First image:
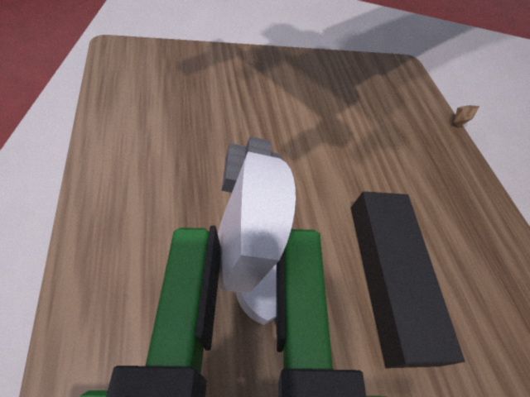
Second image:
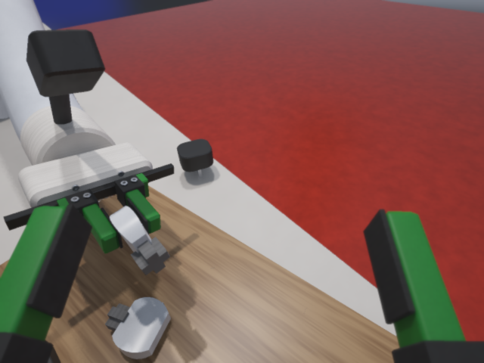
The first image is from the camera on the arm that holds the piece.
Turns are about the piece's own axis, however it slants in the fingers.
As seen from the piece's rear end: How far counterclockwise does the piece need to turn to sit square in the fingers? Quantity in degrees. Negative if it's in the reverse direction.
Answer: 17
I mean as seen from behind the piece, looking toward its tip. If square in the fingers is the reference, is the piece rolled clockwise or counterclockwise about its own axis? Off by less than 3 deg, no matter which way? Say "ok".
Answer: Clockwise
